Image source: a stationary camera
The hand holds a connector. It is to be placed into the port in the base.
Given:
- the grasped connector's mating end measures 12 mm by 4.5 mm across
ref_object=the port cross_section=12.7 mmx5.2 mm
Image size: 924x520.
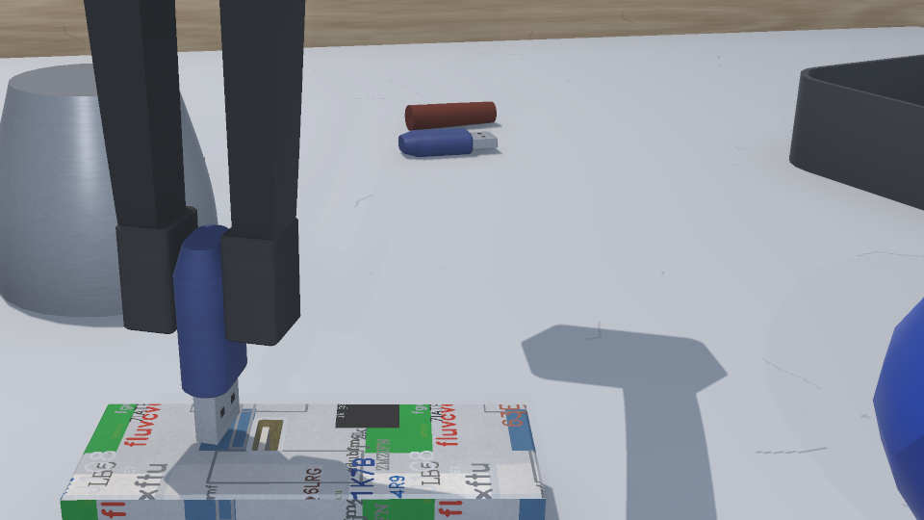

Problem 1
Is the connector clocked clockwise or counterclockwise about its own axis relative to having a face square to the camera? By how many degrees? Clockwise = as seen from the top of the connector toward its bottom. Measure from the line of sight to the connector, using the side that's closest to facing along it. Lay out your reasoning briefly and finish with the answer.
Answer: Across its bottom, its midline runs from (207, 425) to (229, 429)
Square to the camera, that would run from (207, 428) to (229, 426)
So it's rolled about 24° clockwise
Final answer: 24° clockwise
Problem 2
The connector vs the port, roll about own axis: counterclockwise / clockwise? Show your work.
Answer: Across its bottom, its midline runs from (207, 425) to (229, 429)
Matched to the port, that would run from (207, 427) to (229, 427)
So it's rolled about 14° clockwise
Final answer: Clockwise
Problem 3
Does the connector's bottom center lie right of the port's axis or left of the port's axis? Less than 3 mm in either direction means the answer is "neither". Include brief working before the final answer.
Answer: Bottom at (218, 427), port at (267, 434)
Gap along the axis ≈ 3.0 mm
Pushed straight in, it lands at (219, 440)
Its miss has a component of 48.9 px left
Scale that way ≈ 5.04 px/mm
Offset = 48.9 / 5.04 = 9.7 mm
Final answer: Left
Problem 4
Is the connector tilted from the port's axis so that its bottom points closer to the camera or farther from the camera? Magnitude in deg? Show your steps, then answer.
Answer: Bottom at (218, 427)
30 mm back along its center line: (209, 294)
If it were straight, that would be at (211, 288)
The difference has a component of 5.4 px closer to the camera
At about 2.0 px/mm, that's 5.4 / 2.0 = 2.7 mm
Its top leans asin(2.7 / 30) = 5° that way, so its bottom points farther from the camera
Final answer: 5° farther
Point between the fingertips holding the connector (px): (213, 322)
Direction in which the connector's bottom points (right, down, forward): [-0.04, 0.90, 0.44]
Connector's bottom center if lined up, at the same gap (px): (267, 421)
